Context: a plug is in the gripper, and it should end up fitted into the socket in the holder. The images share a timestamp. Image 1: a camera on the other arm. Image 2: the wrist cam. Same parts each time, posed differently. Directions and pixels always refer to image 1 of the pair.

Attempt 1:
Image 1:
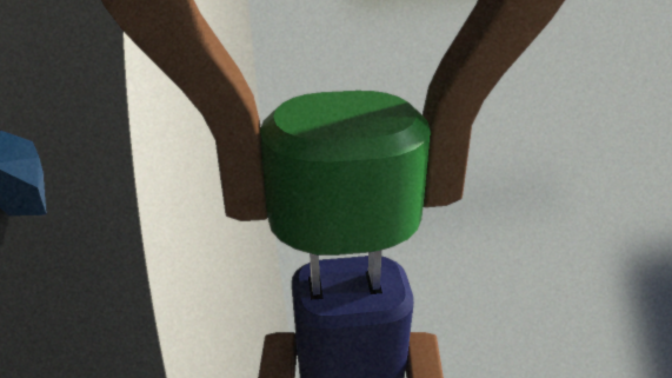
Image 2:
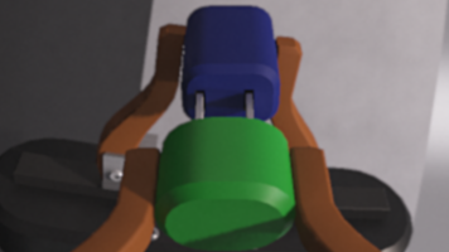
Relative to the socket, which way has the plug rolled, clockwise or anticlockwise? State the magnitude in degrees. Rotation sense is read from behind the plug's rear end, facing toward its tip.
0°

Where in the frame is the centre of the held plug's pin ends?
[344, 283]

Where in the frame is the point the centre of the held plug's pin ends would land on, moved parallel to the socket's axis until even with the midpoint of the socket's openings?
[344, 284]

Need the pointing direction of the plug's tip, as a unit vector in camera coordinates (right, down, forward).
[-0.01, 0.86, 0.51]

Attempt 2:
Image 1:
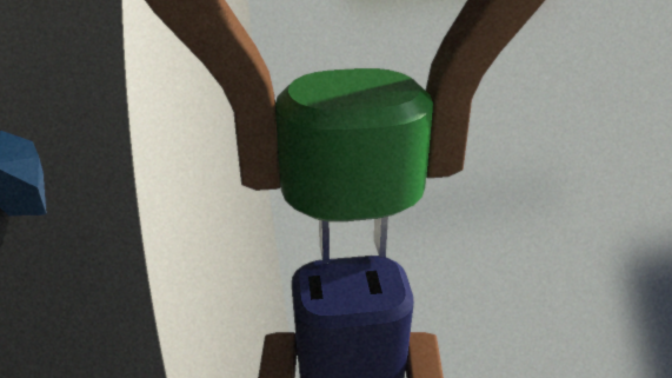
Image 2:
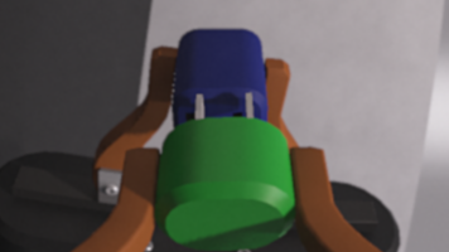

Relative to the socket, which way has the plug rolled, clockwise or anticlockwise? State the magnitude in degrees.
2° anticlockwise

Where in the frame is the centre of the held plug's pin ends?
[352, 252]

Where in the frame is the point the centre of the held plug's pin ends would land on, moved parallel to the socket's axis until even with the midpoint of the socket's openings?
[352, 257]

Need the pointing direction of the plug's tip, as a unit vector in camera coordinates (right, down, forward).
[-0.01, 0.86, 0.51]

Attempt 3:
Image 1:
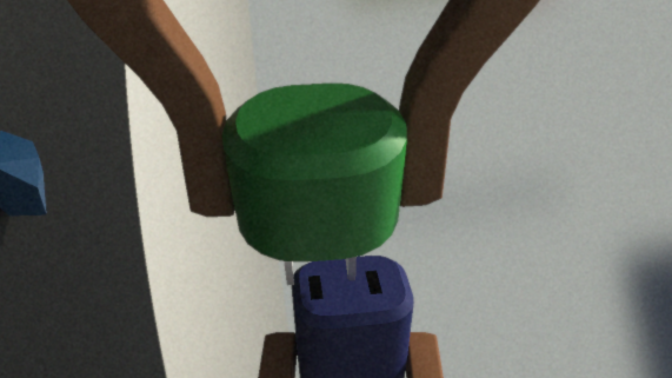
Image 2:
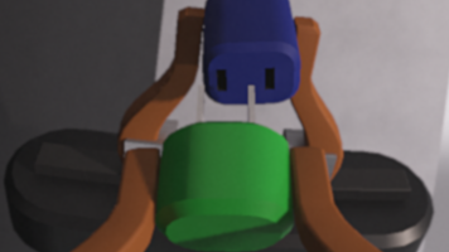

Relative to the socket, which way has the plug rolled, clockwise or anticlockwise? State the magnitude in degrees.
2° clockwise

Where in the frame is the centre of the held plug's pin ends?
[320, 272]

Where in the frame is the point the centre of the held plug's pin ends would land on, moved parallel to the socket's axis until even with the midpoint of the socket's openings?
[320, 287]

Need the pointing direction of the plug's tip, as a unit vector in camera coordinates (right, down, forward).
[-0.01, 0.76, 0.65]

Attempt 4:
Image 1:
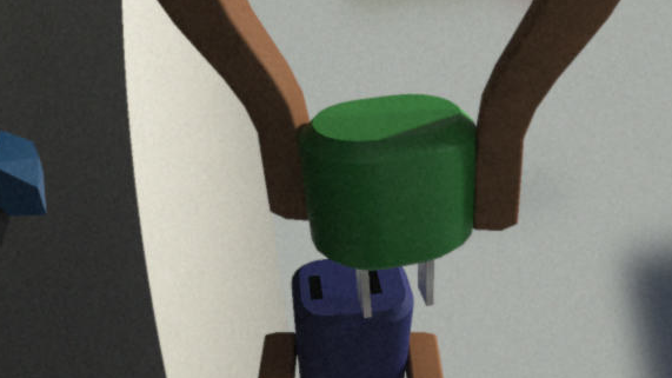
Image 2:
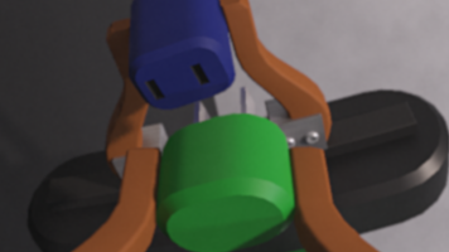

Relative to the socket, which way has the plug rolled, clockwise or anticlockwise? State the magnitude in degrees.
2° anticlockwise

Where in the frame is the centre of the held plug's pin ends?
[395, 303]

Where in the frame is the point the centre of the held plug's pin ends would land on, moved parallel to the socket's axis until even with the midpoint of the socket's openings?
[394, 312]

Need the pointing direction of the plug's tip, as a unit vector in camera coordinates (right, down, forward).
[0.08, 0.90, 0.43]

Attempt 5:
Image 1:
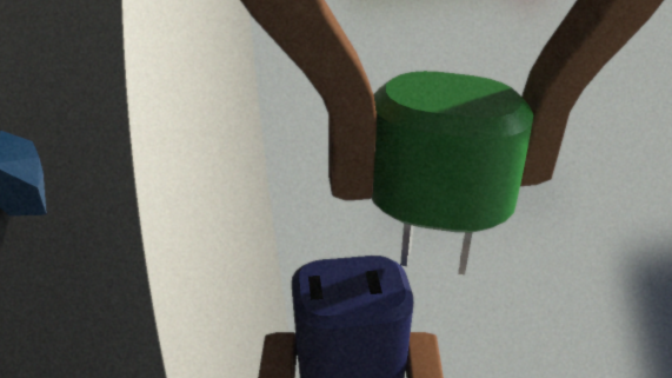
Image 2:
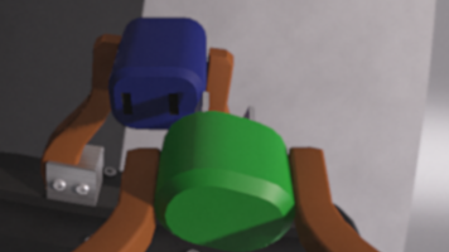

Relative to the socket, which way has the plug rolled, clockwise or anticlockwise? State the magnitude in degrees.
22° clockwise

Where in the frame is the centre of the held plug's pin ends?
[434, 262]

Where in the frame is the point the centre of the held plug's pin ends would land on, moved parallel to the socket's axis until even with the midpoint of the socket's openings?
[432, 272]

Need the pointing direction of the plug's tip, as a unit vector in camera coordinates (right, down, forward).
[-0.01, 0.86, 0.51]
